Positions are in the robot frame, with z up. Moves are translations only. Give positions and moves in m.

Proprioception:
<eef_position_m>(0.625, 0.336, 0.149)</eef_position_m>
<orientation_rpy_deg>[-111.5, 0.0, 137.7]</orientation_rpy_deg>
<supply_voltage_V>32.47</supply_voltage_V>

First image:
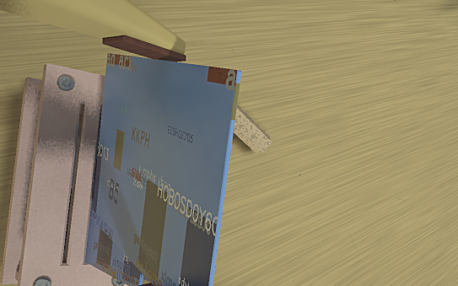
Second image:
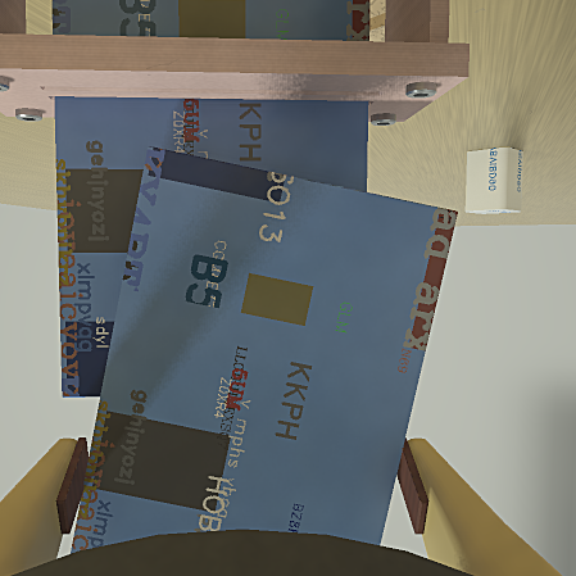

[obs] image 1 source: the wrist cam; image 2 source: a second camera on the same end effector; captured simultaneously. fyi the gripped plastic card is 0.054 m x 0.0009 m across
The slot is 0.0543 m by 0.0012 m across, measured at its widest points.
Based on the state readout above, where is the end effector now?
(0.625, 0.336, 0.149)
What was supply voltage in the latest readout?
32.47 V
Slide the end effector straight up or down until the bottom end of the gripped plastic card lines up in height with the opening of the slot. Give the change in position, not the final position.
(0.000, 0.000, -0.014)
